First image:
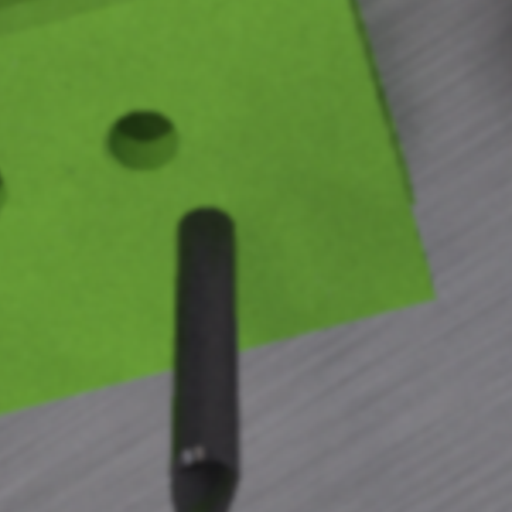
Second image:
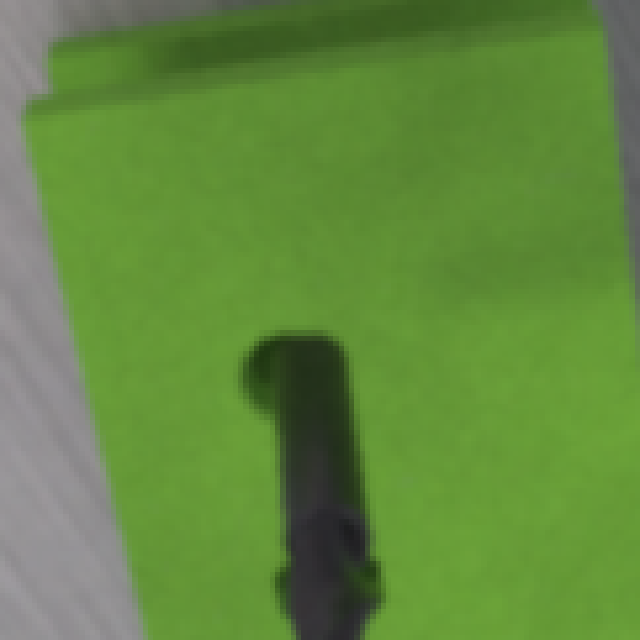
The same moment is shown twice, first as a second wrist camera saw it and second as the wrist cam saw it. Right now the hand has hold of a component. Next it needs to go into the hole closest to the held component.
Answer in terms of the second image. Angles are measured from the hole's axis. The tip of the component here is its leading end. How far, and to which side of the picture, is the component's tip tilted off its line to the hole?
4° to the left
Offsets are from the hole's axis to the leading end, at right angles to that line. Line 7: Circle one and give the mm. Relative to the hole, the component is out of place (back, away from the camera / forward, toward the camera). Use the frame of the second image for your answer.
Forward, toward the camera, 5.8 mm
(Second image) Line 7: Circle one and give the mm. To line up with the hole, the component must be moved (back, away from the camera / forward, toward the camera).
Back, away from the camera, 5.8 mm
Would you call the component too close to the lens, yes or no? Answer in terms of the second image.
Yes
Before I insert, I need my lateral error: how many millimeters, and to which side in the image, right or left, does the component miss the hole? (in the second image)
1.5 mm, right
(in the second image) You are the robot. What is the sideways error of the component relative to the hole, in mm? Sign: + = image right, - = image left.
+1.5 mm
